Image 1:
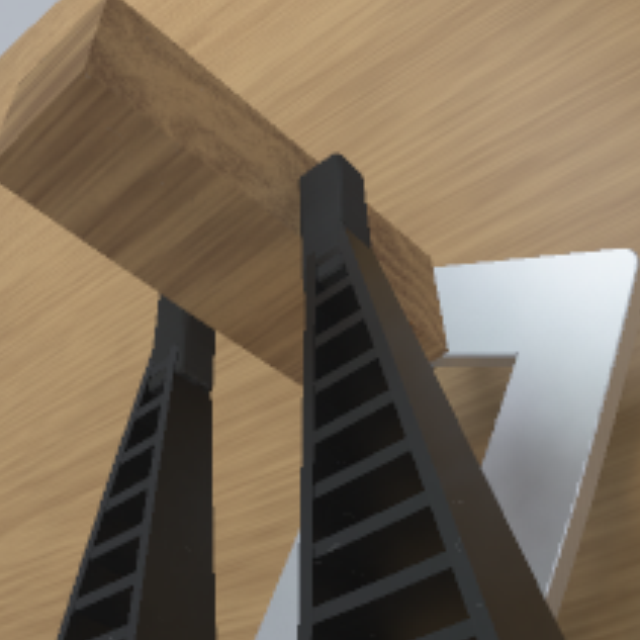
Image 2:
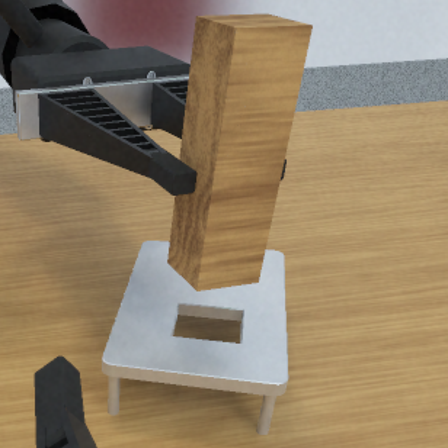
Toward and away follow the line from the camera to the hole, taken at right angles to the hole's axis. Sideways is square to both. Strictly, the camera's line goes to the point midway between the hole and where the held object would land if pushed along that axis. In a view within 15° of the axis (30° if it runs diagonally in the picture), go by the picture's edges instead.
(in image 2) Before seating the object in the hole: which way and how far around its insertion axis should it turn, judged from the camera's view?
clockwise 31°
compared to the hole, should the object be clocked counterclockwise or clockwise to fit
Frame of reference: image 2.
clockwise
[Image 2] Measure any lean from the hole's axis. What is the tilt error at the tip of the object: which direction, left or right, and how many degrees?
Left, 2°
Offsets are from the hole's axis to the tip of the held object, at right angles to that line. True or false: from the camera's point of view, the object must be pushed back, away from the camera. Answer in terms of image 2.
True
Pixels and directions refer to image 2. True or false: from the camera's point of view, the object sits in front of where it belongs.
True
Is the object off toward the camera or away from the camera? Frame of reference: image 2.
toward the camera
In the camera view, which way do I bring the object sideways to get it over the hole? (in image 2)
To the right
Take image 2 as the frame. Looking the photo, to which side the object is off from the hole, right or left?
Left
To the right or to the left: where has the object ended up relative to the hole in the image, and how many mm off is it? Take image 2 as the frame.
To the left, 1.4 mm
